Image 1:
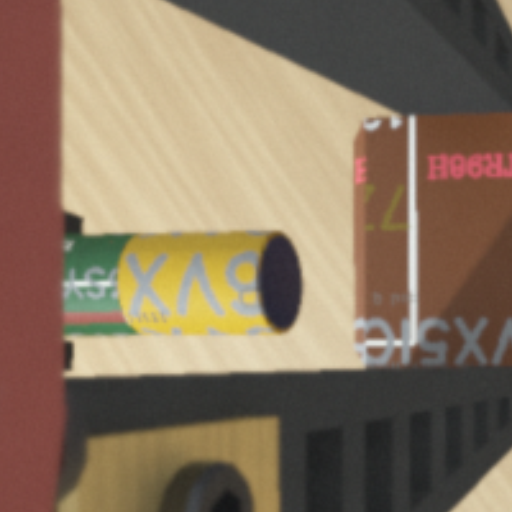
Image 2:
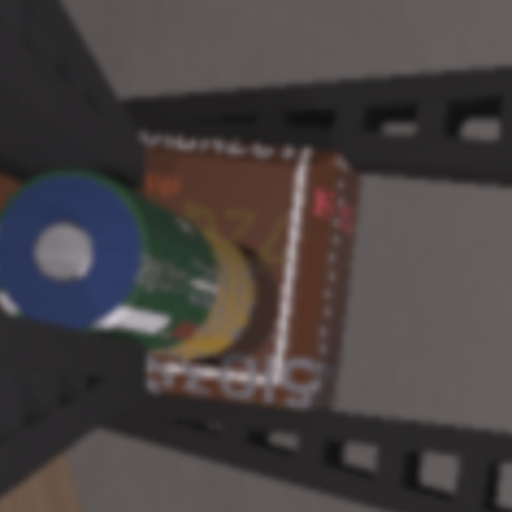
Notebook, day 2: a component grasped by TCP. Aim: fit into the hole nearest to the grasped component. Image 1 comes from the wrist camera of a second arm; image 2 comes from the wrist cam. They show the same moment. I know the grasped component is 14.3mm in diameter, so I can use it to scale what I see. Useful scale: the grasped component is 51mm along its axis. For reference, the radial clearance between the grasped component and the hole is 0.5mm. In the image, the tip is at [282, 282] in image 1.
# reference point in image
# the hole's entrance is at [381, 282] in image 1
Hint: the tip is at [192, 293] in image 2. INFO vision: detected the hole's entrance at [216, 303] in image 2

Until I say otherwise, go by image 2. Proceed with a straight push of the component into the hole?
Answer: Yes. It's lined up and straight, so guide it straight in.
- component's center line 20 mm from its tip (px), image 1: [146, 284]
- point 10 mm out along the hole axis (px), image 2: [198, 297]
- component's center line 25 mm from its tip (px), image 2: [138, 276]
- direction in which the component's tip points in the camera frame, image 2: [0.20, -0.01, 0.98]
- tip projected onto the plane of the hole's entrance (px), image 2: [216, 301]
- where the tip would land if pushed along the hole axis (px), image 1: [381, 281]
